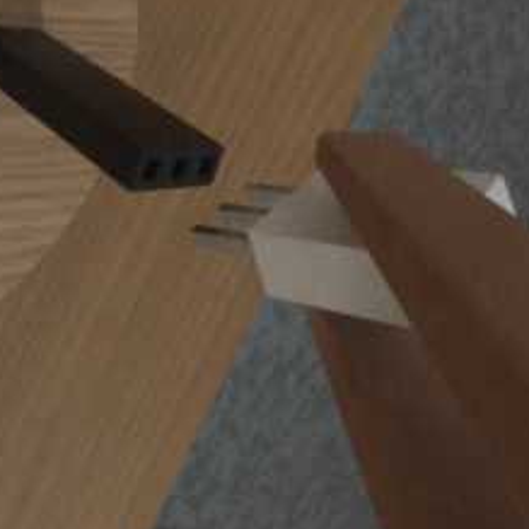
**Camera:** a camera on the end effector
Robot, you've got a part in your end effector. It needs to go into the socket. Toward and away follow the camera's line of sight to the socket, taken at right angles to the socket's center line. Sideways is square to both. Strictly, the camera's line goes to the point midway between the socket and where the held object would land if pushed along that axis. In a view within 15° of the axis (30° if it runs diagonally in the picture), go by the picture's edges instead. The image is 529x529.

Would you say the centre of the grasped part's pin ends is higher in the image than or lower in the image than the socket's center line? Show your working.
Leading end at (222, 213), socket at (180, 169)
Gap along the axis ≈ 9.5 mm
Pushed straight in, it lands at (177, 180)
Its miss has a component of 10.9 px down in the image
Scale that way ≈ 5.8 px/mm
Offset = 10.9 / 5.8 = 1.9 mm
So: lower

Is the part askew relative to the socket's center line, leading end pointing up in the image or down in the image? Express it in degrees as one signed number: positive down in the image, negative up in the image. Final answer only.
24

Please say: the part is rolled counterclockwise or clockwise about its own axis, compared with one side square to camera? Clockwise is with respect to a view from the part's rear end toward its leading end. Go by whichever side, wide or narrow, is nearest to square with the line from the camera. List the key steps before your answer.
Across its leading end, its midline runs from (220, 205) to (225, 220)
Square to the camera, that would run from (222, 205) to (222, 221)
So it's rolled about 28° counterclockwise
So: counterclockwise

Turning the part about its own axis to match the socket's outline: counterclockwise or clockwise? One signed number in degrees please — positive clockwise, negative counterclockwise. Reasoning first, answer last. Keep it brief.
Across its leading end, its midline runs from (220, 205) to (225, 220)
Matched to the socket, that would run from (222, 205) to (223, 221)
So it's rolled about 21° counterclockwise
So: 21

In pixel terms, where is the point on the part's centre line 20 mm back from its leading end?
(340, 229)
